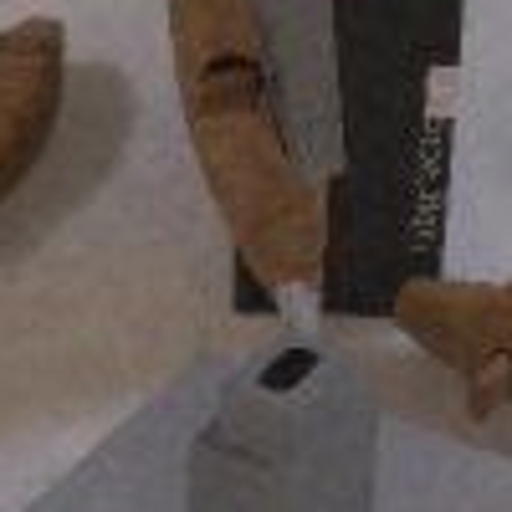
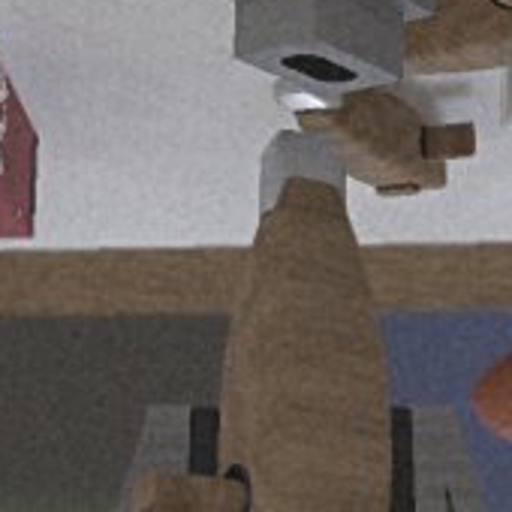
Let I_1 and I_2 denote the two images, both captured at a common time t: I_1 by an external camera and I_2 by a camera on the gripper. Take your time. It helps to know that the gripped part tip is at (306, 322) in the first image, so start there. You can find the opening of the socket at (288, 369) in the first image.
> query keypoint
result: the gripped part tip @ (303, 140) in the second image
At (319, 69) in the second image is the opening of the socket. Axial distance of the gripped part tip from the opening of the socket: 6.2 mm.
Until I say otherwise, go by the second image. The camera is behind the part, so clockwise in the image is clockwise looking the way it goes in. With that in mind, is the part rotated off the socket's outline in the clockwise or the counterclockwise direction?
It's rotated off in the counterclockwise direction.

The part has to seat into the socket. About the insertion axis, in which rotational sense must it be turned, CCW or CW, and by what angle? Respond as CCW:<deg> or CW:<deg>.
CW:27

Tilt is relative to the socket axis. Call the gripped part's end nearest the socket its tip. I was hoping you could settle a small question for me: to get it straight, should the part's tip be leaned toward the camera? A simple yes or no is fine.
Yes

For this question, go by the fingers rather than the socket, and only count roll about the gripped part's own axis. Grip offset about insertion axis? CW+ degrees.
+26°

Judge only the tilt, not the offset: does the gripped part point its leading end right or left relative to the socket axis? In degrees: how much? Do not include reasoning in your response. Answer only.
1° left

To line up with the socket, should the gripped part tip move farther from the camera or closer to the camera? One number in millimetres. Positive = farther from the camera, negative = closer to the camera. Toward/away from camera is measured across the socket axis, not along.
-1
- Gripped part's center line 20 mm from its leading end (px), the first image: (265, 162)
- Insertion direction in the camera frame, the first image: [-0.08, 0.88, 0.46]
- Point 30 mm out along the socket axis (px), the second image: (314, 413)
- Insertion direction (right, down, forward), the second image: [0.02, -0.99, 0.16]
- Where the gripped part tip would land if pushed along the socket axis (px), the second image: (304, 72)
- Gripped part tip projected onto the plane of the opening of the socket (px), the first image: (303, 374)

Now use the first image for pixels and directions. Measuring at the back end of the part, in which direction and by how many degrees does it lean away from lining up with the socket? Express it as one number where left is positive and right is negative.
+14°

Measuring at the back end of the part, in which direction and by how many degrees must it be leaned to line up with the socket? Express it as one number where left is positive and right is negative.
-14°
